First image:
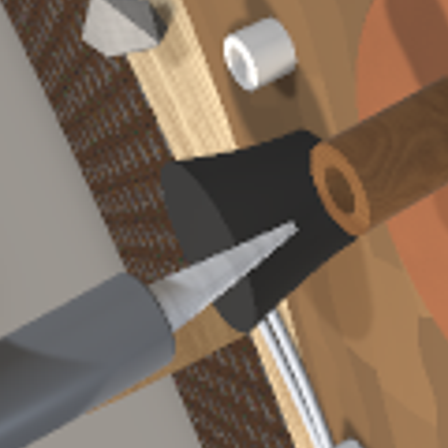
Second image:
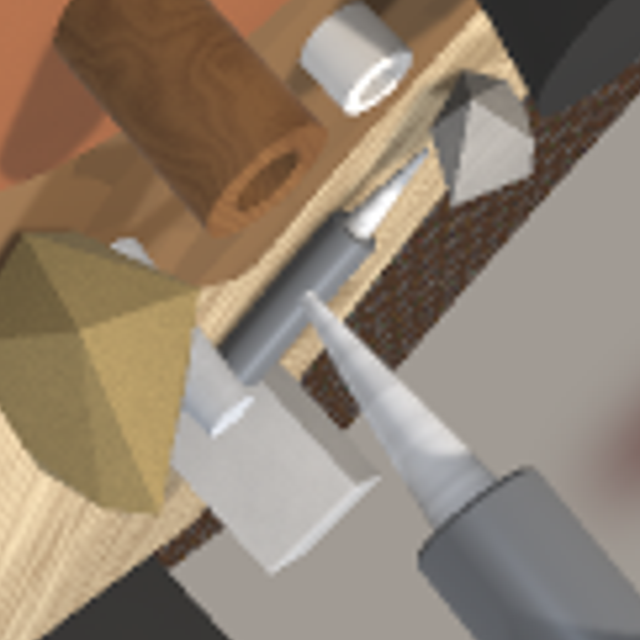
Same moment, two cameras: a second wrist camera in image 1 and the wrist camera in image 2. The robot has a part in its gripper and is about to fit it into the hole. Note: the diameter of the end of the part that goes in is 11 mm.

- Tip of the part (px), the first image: (292, 227)
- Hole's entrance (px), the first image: (339, 190)
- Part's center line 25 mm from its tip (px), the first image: (197, 286)
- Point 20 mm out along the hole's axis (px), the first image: (266, 229)
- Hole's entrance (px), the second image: (268, 181)
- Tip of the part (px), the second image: (306, 296)
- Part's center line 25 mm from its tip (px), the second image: (416, 440)
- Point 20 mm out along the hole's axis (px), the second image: (358, 281)
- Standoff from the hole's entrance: 18.5 mm
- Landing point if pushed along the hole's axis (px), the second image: (219, 199)
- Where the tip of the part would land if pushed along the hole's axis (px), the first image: (362, 188)

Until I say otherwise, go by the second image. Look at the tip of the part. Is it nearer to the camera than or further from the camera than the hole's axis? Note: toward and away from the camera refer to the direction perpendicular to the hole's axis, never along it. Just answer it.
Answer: Nearer

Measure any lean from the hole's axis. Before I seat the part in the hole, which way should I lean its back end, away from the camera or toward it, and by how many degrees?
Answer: Away from the camera, by 9 degrees.

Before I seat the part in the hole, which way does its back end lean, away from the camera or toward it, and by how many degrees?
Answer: Toward the camera, by 9 degrees.

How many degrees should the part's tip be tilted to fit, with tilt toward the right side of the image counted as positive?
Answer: -5°

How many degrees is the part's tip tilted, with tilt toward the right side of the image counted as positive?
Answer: 5°

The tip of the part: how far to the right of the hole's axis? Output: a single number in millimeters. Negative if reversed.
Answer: -6.7

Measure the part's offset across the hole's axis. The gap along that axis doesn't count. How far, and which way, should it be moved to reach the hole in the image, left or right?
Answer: 6.7 mm right
